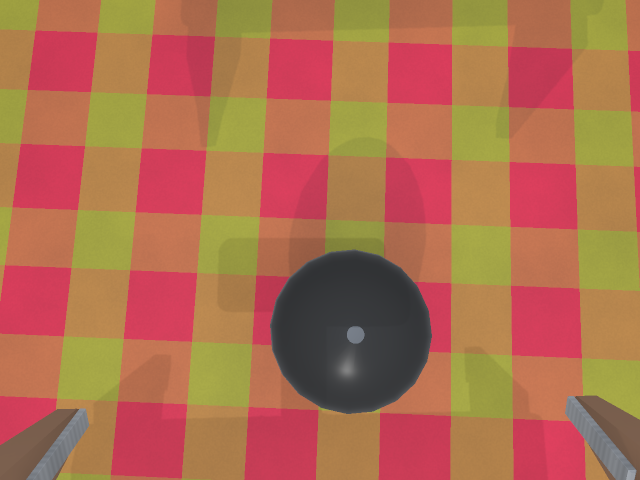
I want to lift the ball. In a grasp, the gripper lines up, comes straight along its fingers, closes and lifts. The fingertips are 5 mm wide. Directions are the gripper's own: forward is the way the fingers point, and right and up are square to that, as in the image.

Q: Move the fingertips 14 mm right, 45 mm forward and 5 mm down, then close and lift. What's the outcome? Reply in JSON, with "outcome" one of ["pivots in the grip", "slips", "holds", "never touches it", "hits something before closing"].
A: {"outcome": "holds"}

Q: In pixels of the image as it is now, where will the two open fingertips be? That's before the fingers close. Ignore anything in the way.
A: (200, 337) and (535, 328)

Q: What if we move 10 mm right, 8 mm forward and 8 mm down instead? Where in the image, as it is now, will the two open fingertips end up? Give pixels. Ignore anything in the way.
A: (147, 421) and (584, 410)

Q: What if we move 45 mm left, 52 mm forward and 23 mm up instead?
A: (9, 250) and (348, 241)
